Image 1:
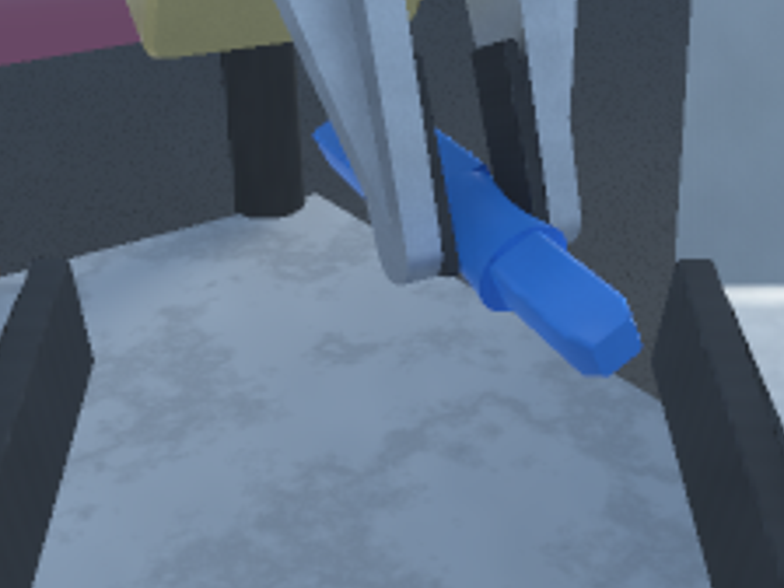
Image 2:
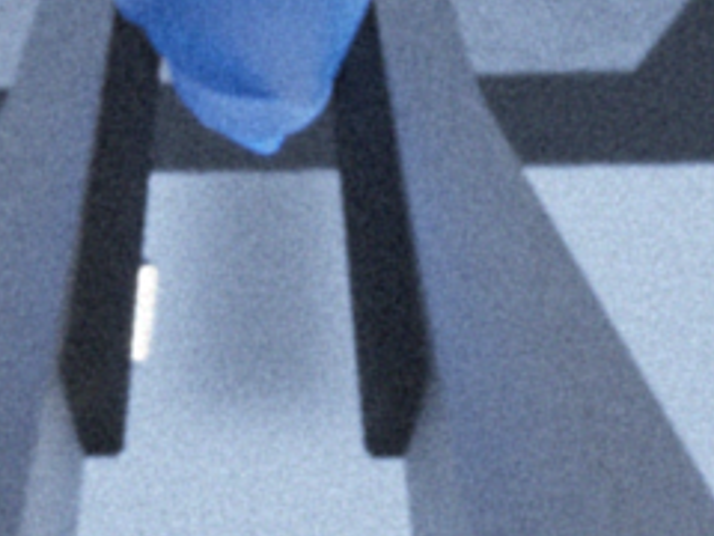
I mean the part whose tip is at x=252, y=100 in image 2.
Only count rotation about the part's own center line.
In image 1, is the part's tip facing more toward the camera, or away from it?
toward
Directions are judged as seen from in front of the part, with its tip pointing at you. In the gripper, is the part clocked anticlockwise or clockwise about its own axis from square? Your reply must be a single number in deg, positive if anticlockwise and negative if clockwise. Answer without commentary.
27
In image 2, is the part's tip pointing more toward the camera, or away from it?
away
